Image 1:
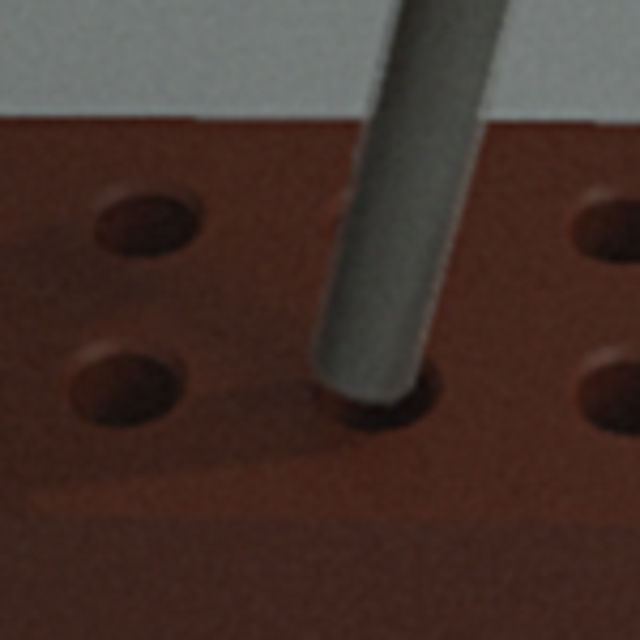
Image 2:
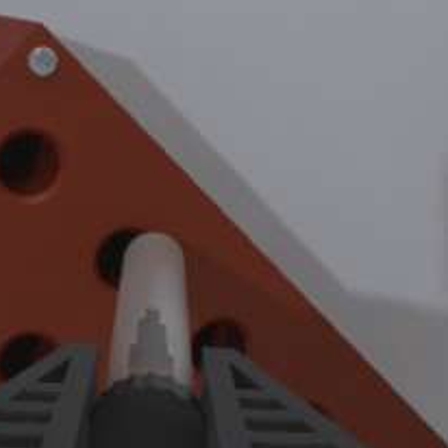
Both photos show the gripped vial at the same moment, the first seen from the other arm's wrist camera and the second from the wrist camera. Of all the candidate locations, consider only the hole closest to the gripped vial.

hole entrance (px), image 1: [376, 385]
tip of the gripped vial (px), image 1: [358, 377]
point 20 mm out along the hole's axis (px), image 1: [378, 245]
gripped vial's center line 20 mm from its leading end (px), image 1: [399, 216]
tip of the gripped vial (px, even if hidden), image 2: [153, 260]
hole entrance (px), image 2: [128, 262]
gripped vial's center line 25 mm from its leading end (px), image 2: [152, 288]
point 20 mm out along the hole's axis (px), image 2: [156, 284]
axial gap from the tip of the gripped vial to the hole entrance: 5 mm
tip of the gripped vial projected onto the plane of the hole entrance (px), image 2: [147, 256]
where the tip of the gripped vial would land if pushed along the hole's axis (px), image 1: [358, 407]

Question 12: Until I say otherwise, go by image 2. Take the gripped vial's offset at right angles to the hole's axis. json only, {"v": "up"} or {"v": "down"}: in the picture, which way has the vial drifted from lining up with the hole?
{"v": "up"}

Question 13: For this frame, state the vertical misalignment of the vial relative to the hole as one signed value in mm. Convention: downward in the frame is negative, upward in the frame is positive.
+1 mm

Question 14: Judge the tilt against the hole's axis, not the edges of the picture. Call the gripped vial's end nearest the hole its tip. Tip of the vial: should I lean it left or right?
Left.

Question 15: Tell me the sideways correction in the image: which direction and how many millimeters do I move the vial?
Left, 4 mm

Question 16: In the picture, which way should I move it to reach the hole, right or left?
left

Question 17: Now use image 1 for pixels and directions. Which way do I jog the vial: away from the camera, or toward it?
away

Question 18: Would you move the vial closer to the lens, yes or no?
No

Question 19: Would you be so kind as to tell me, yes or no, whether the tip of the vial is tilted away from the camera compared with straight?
No

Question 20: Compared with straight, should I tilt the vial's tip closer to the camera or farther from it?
Farther from the camera.
